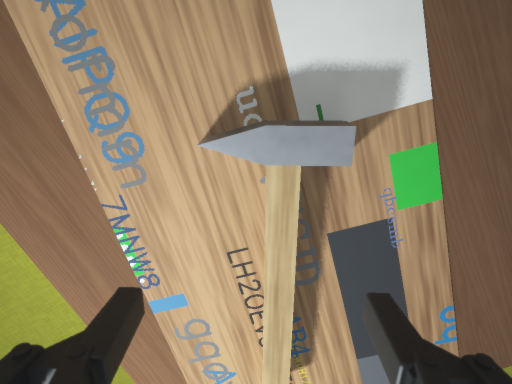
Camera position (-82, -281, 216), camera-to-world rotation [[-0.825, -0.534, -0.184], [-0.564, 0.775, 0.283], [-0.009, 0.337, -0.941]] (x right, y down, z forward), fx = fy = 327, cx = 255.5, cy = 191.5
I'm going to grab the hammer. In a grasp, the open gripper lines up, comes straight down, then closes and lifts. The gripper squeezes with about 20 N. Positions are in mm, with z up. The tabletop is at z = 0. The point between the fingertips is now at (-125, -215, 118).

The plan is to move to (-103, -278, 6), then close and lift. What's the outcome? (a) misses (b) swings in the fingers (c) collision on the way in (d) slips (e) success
a

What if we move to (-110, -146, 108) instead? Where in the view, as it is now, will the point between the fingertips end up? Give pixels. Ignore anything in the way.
(138, 379)

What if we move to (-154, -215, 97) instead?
(308, 303)

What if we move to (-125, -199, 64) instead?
(237, 258)
